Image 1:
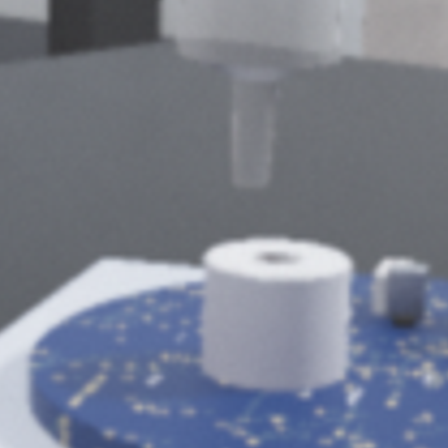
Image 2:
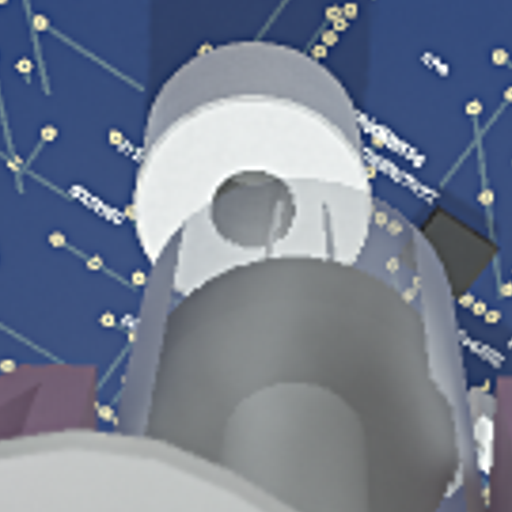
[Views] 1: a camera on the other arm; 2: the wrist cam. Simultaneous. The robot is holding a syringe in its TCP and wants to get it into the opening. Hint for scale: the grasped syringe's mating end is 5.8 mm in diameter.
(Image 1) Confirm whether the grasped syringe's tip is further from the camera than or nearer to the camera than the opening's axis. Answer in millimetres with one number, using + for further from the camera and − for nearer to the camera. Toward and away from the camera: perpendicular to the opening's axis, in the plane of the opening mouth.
+2
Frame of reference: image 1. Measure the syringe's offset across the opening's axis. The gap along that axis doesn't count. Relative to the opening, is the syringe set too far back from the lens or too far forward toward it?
Too far back from the lens, 2 mm.
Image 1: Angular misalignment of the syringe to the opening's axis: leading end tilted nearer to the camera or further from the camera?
Further
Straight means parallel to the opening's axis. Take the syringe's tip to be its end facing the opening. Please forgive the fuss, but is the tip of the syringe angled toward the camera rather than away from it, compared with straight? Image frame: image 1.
No
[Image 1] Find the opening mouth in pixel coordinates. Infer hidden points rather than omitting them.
[277, 257]
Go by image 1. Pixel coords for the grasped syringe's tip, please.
[250, 183]
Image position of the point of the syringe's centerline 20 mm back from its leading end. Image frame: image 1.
[258, 34]
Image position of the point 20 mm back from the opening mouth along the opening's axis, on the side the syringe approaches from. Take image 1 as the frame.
[283, 110]
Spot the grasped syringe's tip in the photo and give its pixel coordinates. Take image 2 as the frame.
[301, 221]
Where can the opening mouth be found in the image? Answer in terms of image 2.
[252, 209]
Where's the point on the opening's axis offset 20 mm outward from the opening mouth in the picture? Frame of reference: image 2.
[252, 315]
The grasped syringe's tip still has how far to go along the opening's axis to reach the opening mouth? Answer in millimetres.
10 mm
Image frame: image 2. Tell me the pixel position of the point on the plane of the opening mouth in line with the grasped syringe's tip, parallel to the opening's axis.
[298, 177]
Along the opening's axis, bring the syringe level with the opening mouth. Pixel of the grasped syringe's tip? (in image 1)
[247, 252]
